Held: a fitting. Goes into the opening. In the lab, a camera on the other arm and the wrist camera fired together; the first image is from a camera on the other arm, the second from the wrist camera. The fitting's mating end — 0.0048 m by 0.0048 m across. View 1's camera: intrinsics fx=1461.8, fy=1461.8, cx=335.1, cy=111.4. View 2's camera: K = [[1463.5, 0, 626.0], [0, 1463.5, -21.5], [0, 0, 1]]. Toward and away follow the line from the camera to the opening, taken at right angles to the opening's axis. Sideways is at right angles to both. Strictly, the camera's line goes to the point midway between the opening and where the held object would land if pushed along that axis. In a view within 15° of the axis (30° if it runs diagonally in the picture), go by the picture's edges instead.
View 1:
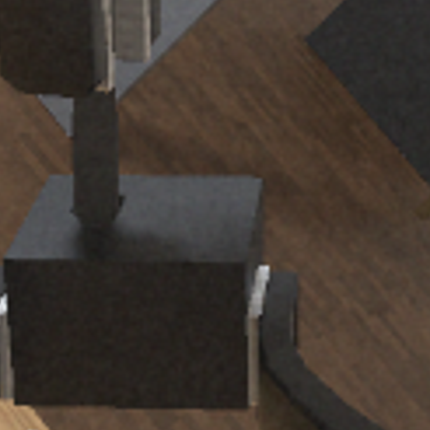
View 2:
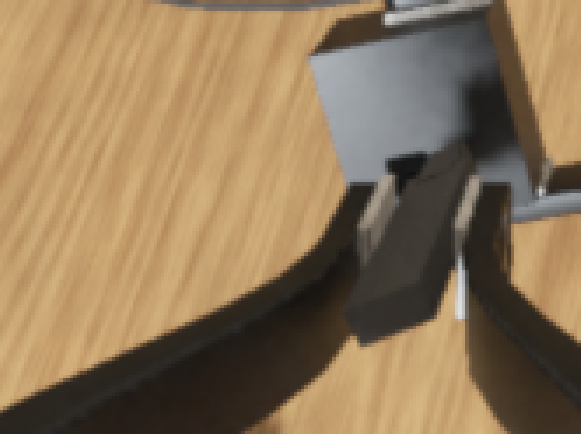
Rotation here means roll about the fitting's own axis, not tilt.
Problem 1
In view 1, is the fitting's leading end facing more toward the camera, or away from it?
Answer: Away
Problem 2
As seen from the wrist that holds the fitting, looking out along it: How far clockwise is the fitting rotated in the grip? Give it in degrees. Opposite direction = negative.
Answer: -23
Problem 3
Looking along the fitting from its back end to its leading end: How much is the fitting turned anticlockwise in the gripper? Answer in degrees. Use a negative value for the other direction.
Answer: 23
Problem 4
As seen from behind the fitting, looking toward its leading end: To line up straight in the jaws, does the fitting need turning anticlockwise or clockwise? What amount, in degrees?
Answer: Clockwise, 23 degrees
